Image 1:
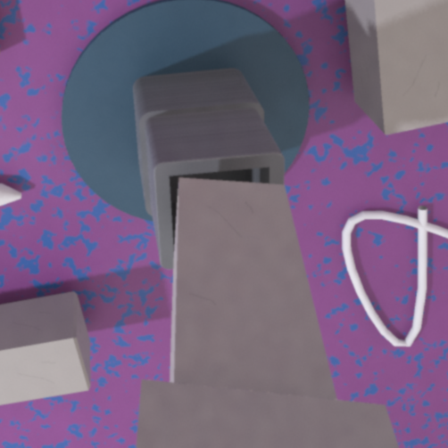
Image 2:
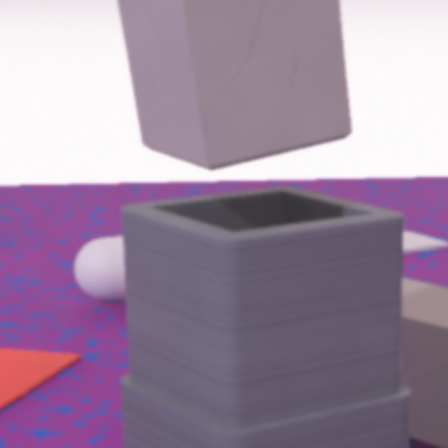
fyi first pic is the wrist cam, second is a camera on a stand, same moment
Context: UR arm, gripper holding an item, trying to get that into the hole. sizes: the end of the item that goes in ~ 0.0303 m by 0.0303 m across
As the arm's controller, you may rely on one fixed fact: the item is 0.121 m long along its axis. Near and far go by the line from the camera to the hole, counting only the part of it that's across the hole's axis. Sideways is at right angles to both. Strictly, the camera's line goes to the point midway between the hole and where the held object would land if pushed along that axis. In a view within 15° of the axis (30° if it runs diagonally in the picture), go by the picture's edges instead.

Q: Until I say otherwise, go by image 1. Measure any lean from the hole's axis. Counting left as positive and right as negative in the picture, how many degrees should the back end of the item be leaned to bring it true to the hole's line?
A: -8°

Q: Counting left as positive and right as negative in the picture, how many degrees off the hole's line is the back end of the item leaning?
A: 8°

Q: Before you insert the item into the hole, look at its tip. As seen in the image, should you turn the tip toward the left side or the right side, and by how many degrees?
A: The left side, 8 degrees

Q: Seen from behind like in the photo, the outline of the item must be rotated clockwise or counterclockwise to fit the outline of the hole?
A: counterclockwise

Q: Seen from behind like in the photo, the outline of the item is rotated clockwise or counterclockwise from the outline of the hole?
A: clockwise

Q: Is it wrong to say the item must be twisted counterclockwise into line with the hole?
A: No

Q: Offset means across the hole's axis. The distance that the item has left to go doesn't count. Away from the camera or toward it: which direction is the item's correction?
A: Away from the camera.
